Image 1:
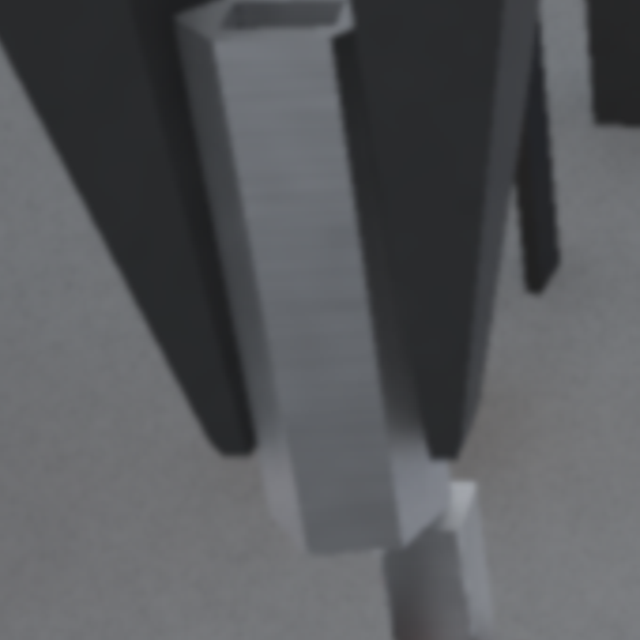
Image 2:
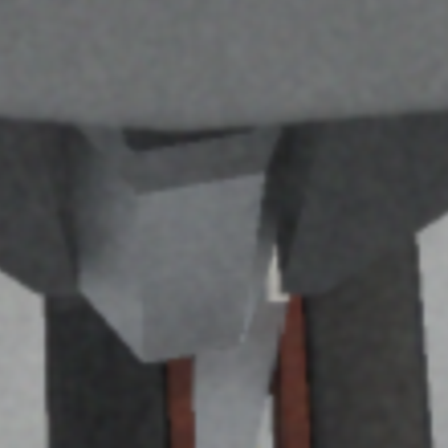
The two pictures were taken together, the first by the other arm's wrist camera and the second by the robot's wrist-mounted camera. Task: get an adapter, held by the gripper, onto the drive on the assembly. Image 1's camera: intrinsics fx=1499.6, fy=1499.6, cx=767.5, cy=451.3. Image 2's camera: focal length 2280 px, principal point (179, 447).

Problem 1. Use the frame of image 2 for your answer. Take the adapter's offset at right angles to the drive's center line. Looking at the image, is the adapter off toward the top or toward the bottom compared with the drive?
It's off toward the bottom of the image.

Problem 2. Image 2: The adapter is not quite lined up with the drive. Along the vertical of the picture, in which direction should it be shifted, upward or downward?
Upward

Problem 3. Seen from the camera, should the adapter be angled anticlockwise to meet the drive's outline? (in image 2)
No

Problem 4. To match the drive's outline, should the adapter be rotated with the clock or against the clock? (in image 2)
with

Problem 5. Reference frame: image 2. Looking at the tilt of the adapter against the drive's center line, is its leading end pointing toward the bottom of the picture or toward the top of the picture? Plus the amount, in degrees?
down, 2°

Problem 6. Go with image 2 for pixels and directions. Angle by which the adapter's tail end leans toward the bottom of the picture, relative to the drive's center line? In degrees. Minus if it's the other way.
-2

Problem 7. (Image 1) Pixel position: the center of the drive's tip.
(425, 505)

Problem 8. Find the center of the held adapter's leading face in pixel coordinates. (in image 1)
(362, 511)

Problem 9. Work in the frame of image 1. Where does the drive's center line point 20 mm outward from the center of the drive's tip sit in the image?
(388, 256)

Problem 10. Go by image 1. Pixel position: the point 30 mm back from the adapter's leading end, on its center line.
(298, 106)

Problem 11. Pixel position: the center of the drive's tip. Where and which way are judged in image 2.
(241, 254)

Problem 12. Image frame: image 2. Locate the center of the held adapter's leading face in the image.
(177, 274)

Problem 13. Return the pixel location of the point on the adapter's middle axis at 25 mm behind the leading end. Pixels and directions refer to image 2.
(179, 149)

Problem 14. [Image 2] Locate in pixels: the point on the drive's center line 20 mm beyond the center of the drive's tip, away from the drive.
(251, 167)

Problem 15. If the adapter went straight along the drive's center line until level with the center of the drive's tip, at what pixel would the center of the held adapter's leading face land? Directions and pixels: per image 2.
(177, 275)

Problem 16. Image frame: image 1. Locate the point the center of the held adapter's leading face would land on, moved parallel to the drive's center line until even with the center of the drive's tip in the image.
(363, 515)

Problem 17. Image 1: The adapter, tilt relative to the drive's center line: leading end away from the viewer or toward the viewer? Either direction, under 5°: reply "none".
none

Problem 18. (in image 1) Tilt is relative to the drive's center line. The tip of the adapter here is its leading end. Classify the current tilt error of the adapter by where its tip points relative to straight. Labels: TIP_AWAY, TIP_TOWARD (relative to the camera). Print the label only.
TIP_TOWARD
